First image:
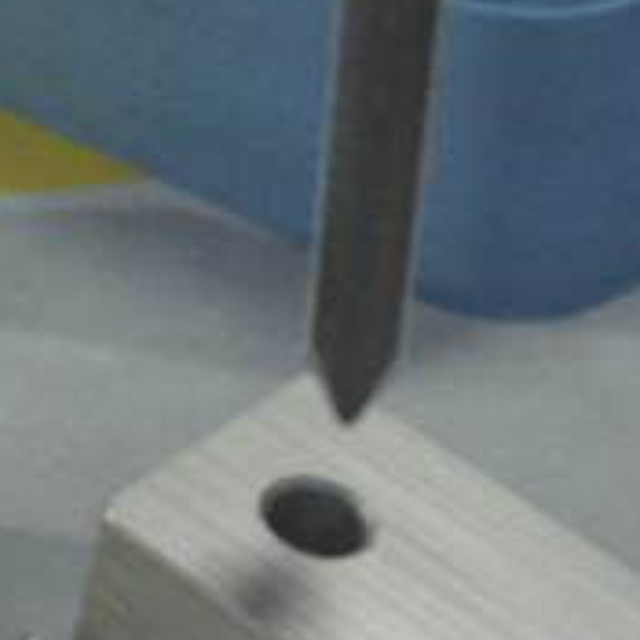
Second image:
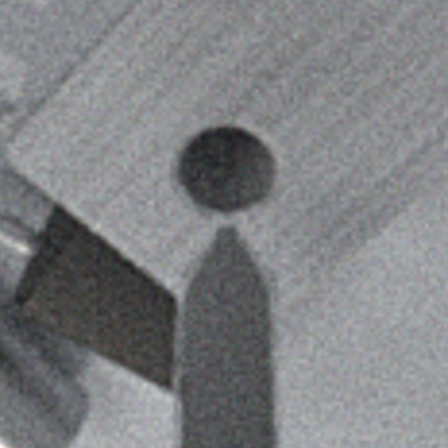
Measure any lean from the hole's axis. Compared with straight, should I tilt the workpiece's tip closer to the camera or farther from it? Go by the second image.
Farther from the camera.

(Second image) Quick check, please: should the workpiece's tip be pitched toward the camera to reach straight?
No
